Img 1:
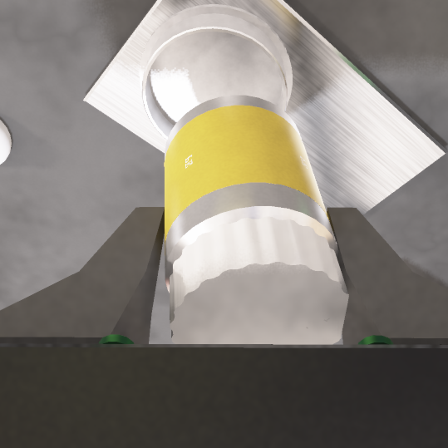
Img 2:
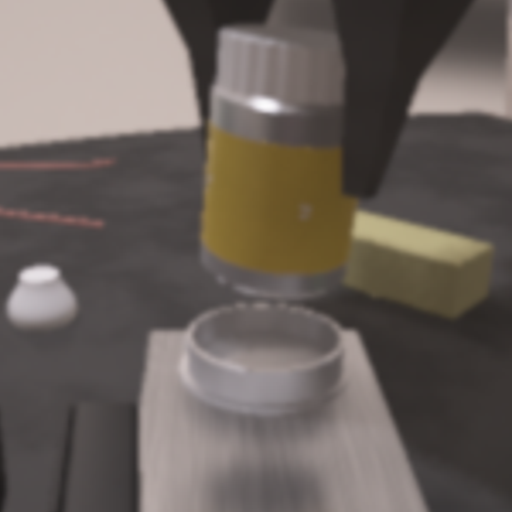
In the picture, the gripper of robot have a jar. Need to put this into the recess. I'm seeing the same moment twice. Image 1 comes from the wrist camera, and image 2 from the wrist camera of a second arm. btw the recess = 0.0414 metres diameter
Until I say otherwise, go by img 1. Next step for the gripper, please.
Swing the jar's tail end 6.6° left, pivoting on its leading end. Move the jar 6.3 mm left and 3.8 mm toward the camera. Then push it straight in.
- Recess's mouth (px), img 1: (214, 98)
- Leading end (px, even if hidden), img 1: (233, 152)
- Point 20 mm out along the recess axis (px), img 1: (211, 135)
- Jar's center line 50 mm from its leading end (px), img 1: (256, 290)
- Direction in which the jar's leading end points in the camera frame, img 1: [-0.11, -0.67, 0.74]
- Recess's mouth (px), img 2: (266, 334)
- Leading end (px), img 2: (273, 268)
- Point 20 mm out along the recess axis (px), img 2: (268, 266)
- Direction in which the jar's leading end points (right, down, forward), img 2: [-0.03, 0.88, 0.47]
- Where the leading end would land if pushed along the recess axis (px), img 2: (270, 346)
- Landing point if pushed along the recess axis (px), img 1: (234, 111)
